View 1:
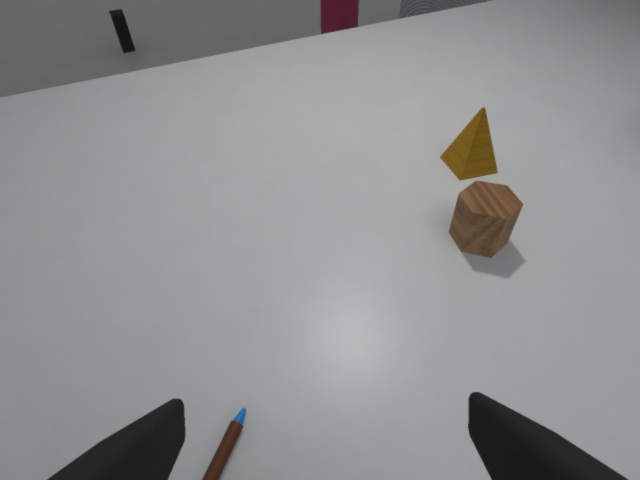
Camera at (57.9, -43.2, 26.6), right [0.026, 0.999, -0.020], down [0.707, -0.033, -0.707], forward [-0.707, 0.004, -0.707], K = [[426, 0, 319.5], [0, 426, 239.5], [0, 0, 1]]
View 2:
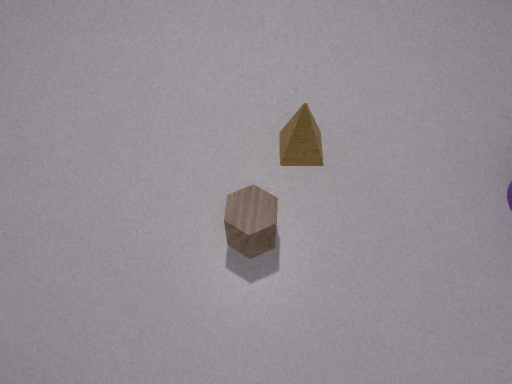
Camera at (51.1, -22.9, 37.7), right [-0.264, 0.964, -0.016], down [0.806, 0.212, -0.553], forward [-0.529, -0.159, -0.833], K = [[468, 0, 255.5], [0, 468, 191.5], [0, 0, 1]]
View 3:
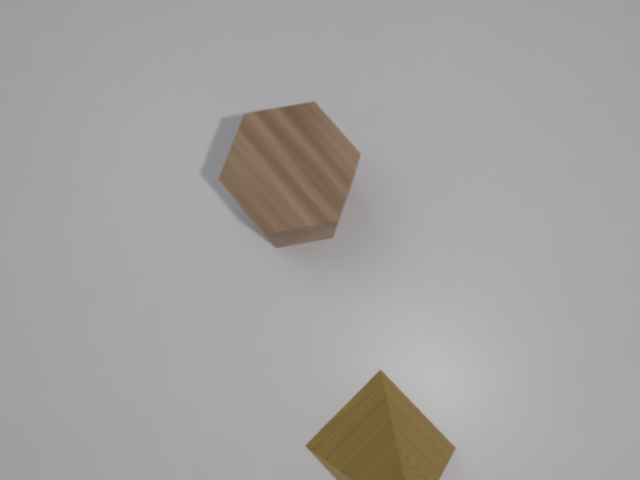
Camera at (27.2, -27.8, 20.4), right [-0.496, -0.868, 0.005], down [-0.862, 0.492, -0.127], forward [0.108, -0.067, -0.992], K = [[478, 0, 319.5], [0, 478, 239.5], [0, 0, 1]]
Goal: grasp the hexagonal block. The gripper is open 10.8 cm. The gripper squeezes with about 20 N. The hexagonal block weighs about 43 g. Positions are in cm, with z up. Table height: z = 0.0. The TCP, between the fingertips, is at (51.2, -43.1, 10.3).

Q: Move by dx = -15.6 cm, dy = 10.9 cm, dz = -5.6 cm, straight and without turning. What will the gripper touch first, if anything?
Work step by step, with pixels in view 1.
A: Path of the gripper's tip: (326, 416) to (467, 231)
Height above the table: 10.3 cm to 4.7 cm
Nothing is in the way.
Answer: Nothing

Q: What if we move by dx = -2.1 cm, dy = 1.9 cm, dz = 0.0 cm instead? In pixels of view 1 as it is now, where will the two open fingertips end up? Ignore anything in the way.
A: (241, 368) and (501, 362)

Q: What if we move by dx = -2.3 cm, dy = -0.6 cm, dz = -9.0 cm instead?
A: (220, 444) and (410, 440)
